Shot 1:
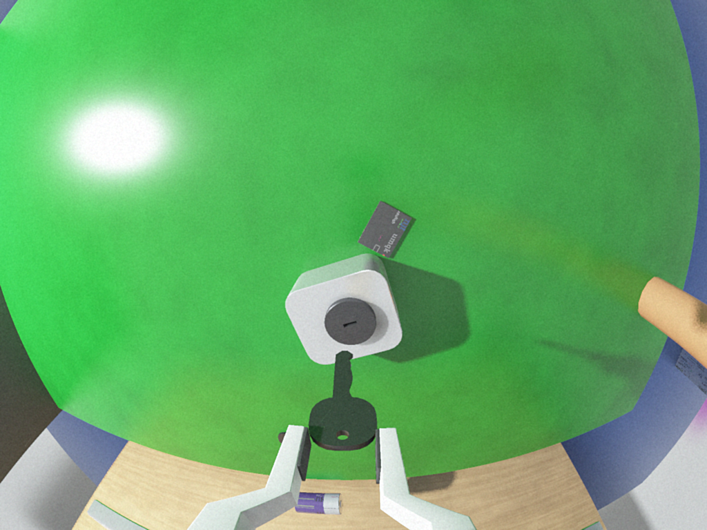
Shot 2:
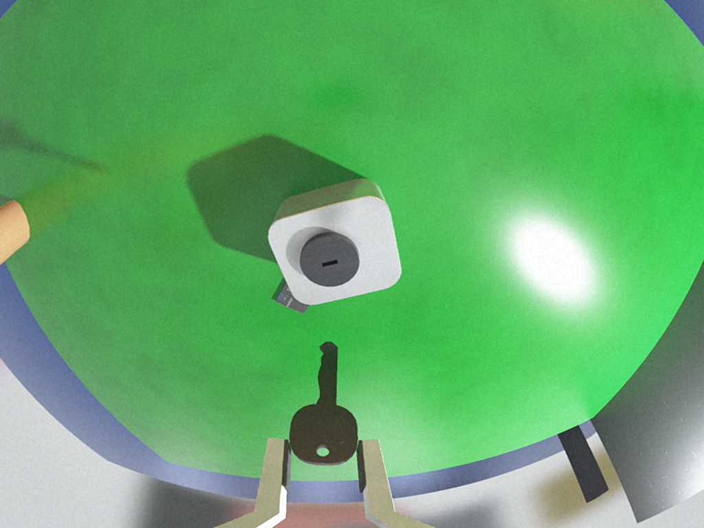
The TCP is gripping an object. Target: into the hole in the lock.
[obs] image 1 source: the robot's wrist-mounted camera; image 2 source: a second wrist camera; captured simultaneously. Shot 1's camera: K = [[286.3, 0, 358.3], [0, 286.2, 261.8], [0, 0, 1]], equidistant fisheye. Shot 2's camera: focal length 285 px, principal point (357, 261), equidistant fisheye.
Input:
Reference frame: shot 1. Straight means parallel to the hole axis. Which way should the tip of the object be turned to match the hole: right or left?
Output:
Right
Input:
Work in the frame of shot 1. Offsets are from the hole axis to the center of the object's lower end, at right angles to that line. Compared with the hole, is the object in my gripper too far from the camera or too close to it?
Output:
It's too close to the camera.
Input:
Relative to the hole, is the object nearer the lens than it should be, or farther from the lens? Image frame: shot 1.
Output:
Nearer
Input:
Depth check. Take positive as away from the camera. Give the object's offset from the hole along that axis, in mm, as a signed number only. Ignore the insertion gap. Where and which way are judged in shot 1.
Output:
-12
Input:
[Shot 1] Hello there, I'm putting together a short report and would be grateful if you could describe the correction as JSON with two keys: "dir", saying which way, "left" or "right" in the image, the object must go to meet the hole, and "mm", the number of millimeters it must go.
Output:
{"dir": "right", "mm": 1}
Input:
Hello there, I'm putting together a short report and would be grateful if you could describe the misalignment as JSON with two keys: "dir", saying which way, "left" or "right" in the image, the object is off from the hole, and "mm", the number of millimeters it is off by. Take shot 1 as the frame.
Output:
{"dir": "left", "mm": 1}
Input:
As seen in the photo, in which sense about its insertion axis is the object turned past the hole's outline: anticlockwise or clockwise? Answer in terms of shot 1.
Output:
clockwise
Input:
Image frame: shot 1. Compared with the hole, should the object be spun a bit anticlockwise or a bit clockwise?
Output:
anticlockwise
